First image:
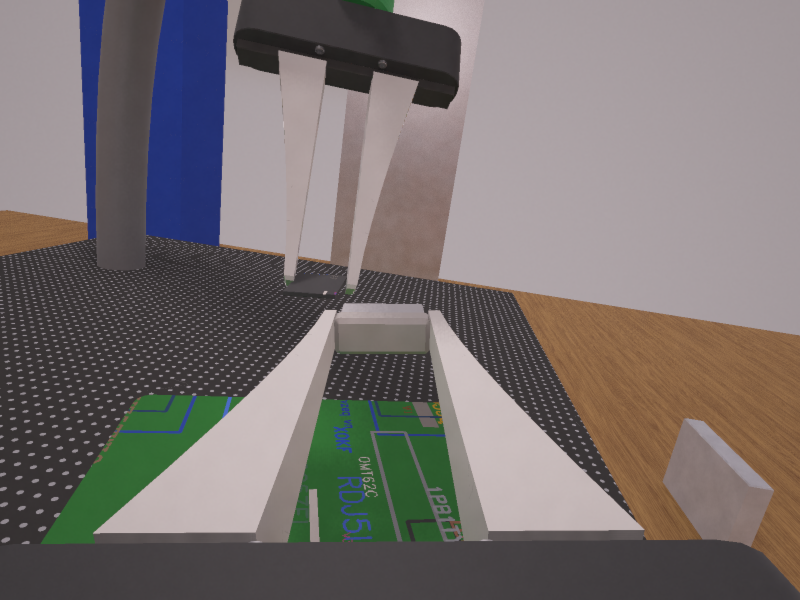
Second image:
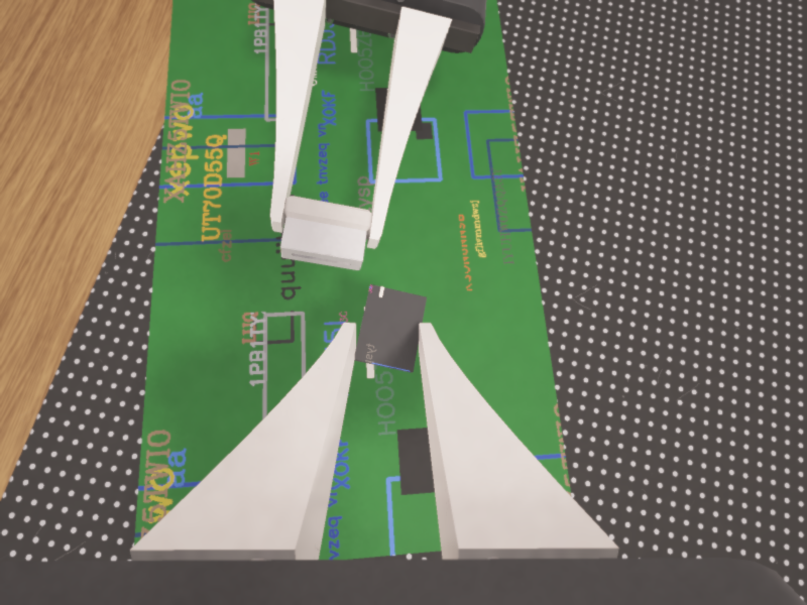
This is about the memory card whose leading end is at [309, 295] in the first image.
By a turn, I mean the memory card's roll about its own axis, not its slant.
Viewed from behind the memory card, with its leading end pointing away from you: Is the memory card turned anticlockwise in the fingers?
No

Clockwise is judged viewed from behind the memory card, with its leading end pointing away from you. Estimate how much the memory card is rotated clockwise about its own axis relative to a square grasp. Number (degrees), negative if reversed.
+8

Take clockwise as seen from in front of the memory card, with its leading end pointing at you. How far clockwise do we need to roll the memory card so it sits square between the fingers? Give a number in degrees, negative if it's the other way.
+8
